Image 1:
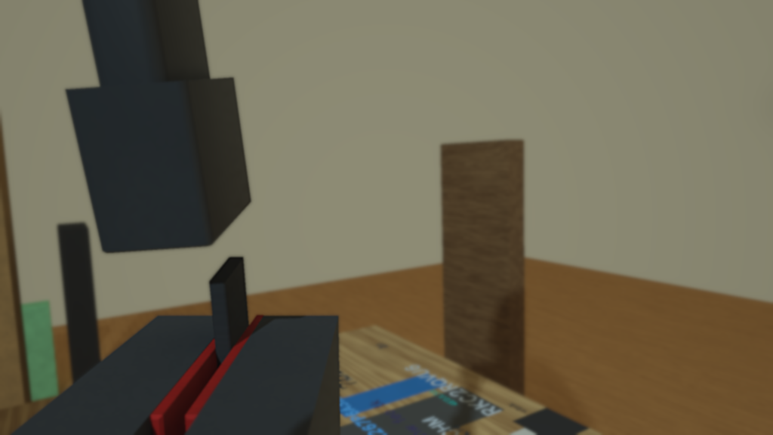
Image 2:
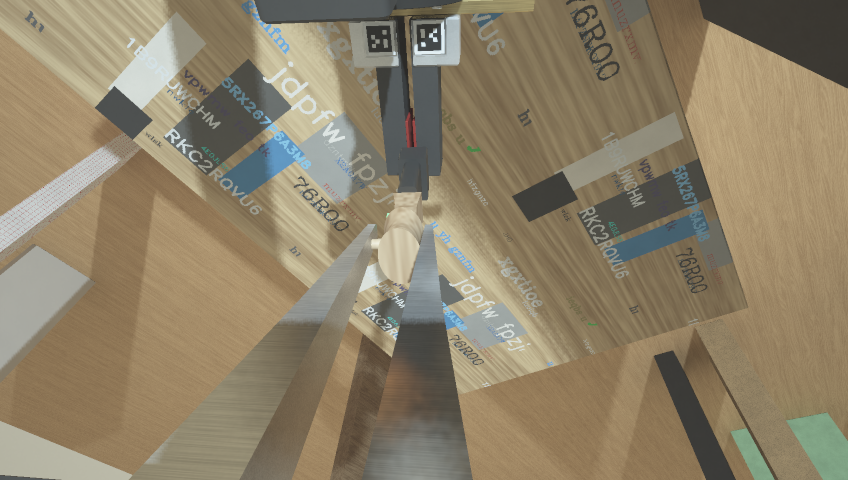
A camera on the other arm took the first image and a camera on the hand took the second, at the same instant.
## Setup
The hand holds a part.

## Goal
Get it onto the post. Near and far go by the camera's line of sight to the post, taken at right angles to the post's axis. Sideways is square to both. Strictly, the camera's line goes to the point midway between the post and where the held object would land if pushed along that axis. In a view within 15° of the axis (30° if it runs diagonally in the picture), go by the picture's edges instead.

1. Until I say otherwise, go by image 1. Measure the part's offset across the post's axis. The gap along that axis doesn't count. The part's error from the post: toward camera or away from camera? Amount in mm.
Toward camera, 1.7 mm.
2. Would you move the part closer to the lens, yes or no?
No
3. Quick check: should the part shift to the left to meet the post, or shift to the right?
It should shift to the right.
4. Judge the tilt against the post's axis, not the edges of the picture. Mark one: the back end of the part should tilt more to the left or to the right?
right
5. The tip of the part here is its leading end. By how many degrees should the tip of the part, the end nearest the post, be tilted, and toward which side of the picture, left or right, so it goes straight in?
4° to the left
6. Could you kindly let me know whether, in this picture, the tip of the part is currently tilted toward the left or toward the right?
The tip is tilted toward the right.
